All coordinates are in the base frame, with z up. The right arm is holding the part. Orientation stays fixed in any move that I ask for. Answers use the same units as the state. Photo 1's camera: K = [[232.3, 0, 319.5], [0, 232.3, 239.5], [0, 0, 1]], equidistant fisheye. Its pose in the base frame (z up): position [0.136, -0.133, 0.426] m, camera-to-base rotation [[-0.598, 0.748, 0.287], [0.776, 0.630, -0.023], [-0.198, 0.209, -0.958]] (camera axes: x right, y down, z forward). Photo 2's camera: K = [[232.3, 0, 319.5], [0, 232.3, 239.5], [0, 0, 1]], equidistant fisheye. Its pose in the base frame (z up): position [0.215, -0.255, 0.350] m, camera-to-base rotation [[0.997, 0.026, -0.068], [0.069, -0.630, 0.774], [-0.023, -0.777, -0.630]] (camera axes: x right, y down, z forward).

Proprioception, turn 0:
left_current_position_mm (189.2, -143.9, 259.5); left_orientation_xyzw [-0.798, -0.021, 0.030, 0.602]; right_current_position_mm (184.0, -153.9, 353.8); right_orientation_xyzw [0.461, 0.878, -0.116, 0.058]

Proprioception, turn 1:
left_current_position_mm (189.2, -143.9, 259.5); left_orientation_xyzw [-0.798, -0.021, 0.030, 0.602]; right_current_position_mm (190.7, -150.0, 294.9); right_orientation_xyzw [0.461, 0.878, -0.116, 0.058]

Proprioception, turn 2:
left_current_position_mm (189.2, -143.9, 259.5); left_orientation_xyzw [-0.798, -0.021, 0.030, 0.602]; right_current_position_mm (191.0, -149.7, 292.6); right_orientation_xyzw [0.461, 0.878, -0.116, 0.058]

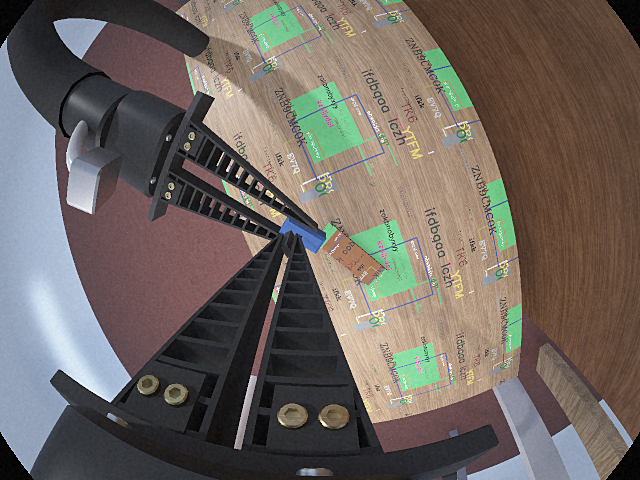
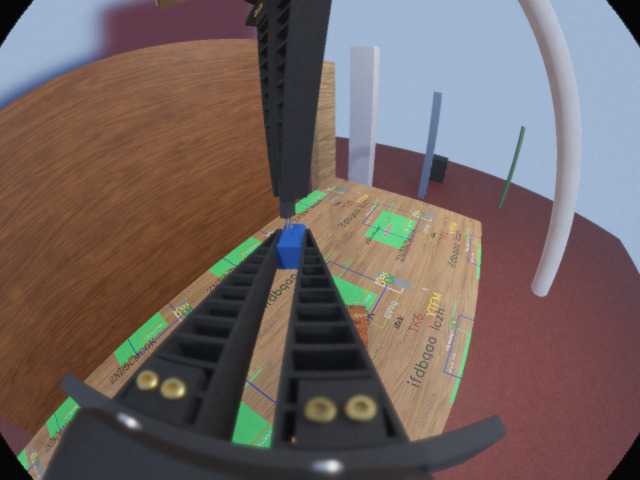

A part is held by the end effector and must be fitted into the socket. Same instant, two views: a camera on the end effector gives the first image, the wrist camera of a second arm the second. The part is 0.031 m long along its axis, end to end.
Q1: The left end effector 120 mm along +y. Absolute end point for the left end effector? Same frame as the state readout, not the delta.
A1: (189.2, -23.9, 259.5)
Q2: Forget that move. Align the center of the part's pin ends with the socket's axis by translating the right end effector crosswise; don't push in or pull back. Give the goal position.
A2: (191.8, -144.1, 291.1)
